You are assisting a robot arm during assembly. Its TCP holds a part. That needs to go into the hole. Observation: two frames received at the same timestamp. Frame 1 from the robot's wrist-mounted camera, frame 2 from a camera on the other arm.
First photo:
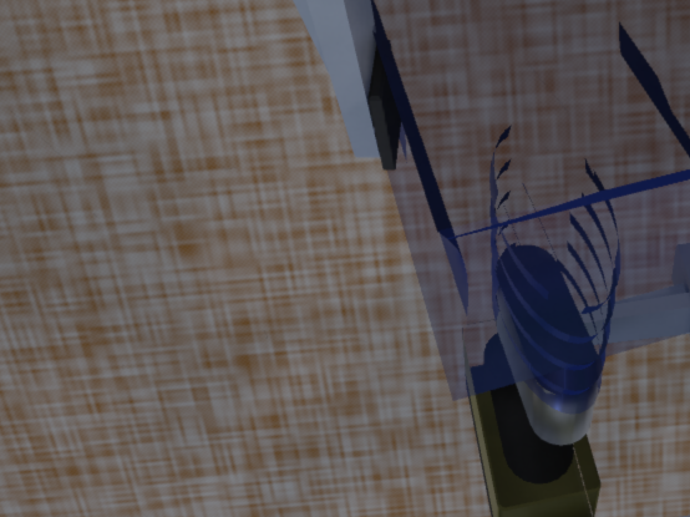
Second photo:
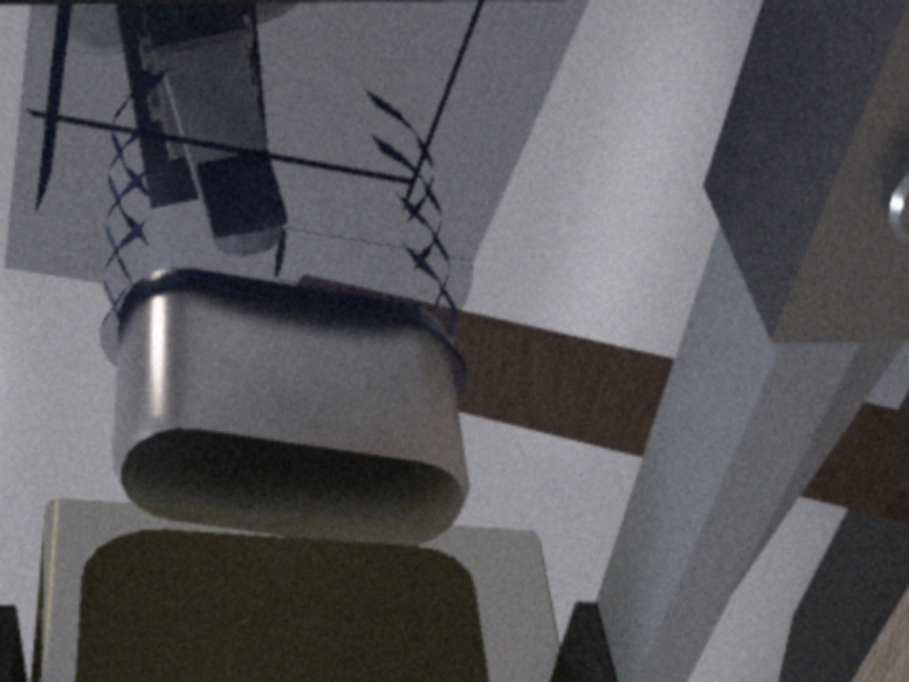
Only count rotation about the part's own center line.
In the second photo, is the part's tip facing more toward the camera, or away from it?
Toward
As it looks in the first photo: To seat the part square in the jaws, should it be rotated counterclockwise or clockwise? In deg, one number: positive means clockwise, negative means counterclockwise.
19
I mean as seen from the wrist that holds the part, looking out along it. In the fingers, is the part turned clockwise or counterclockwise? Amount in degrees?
Counterclockwise, 19°
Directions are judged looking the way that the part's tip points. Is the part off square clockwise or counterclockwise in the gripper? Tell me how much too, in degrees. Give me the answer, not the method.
Counterclockwise, 19°
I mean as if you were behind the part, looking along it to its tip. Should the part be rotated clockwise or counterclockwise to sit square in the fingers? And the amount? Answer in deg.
Clockwise, 19°
